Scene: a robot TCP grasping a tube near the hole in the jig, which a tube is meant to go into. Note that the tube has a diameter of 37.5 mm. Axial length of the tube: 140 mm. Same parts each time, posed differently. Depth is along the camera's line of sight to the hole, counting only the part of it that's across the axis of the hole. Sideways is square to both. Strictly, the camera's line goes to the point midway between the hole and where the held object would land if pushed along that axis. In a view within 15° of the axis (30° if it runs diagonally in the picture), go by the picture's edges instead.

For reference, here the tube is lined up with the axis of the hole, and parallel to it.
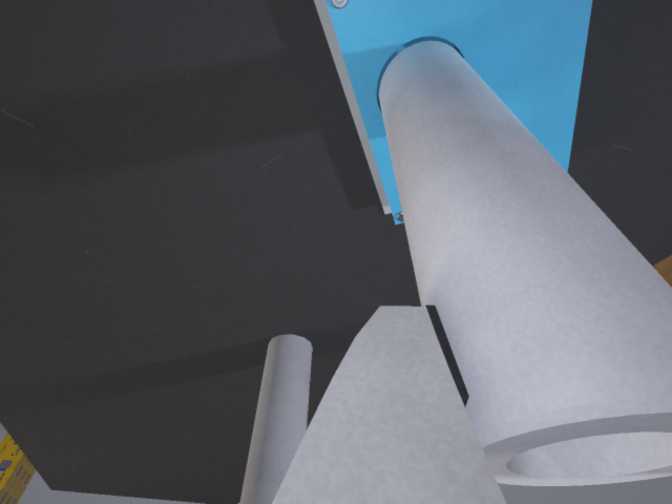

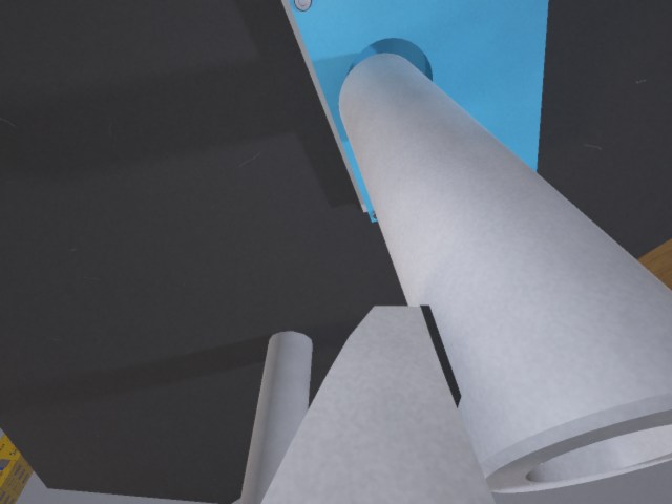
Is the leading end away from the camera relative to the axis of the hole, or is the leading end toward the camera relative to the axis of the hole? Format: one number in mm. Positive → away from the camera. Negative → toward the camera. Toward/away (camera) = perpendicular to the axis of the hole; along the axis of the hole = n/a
+1
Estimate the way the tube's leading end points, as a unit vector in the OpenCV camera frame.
[-0.12, -0.68, 0.72]

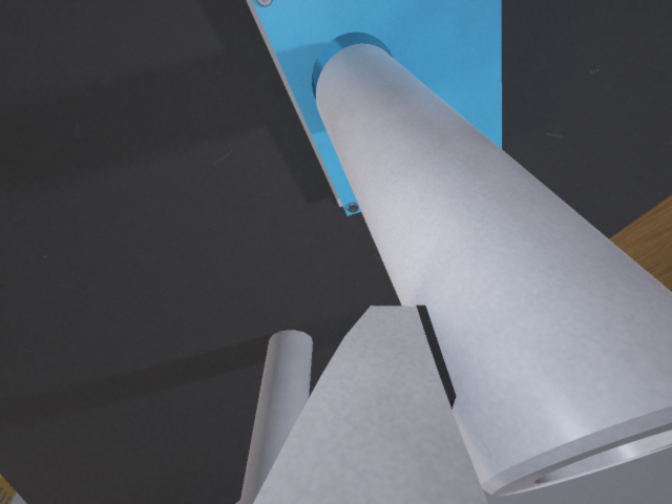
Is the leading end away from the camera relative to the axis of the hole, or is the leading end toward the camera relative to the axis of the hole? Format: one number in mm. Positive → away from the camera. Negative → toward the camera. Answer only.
0
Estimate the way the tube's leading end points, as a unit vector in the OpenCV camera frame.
[-0.20, -0.69, 0.69]

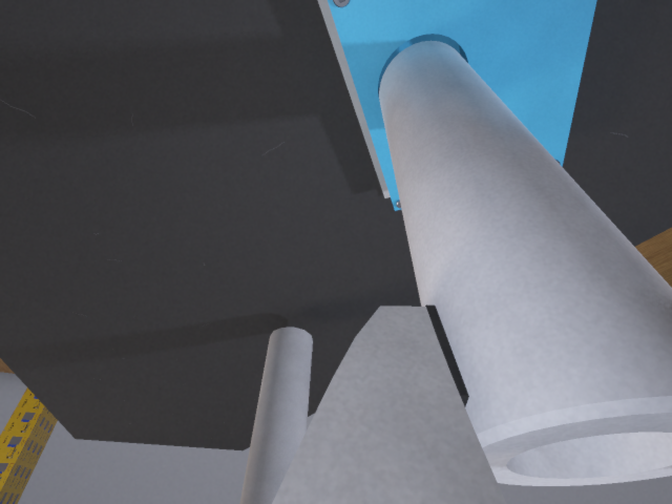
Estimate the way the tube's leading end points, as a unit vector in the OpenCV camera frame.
[0.02, -0.71, 0.71]

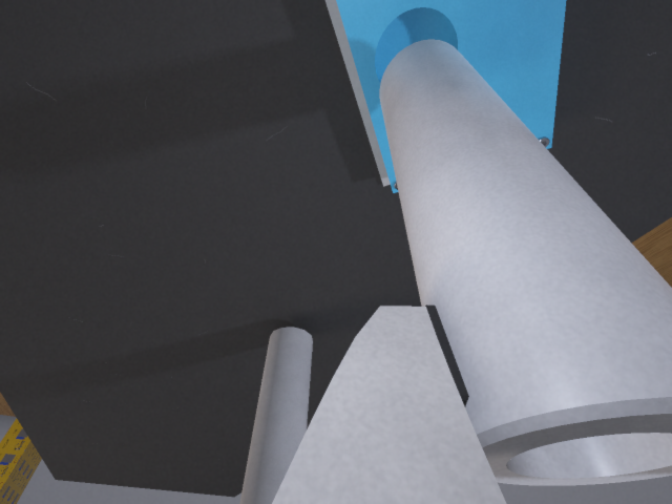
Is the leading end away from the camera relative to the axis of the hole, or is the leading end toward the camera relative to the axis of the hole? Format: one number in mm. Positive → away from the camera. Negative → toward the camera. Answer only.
+4
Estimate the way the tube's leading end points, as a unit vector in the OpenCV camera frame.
[0.02, -0.71, 0.70]

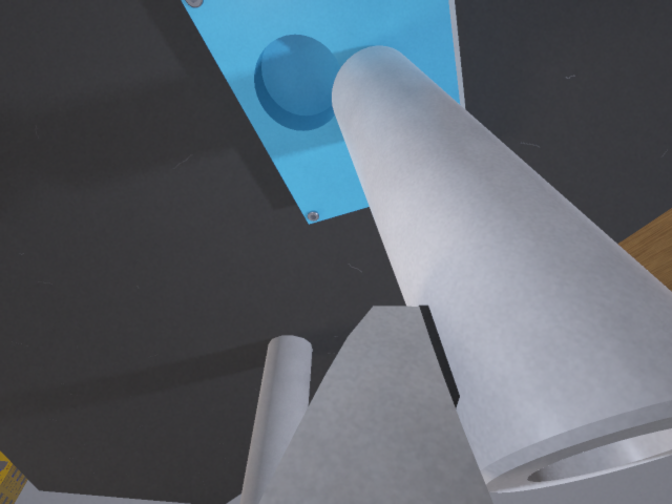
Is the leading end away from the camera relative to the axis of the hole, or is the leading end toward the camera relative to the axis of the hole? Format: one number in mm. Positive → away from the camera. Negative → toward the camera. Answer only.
+1
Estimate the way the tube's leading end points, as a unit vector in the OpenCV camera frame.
[-0.15, -0.69, 0.71]

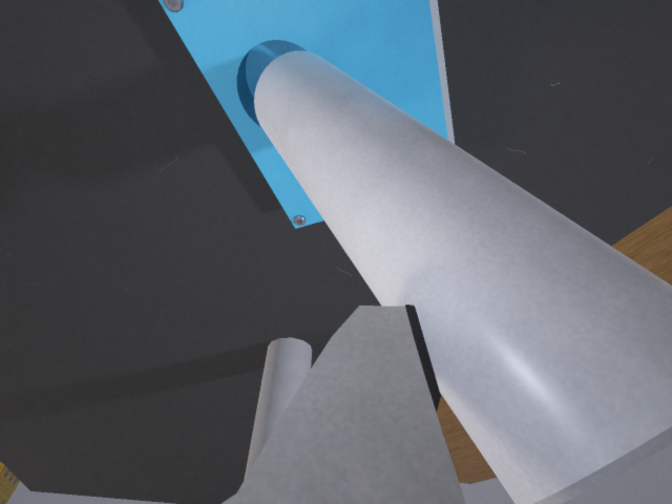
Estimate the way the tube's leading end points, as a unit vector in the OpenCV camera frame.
[-0.41, -0.64, 0.65]

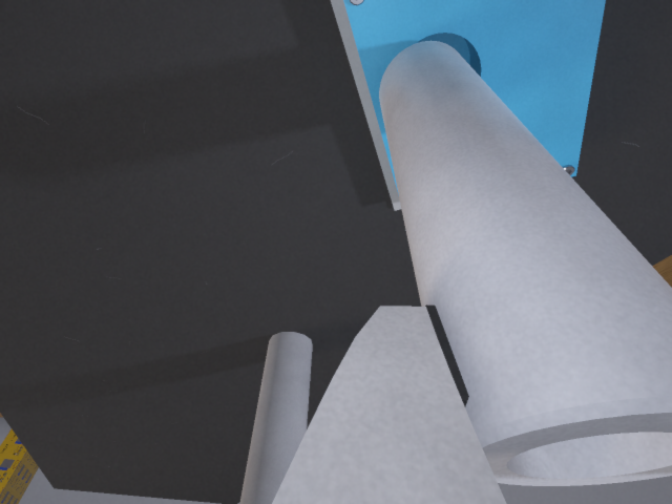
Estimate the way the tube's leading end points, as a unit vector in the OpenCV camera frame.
[0.02, -0.71, 0.71]
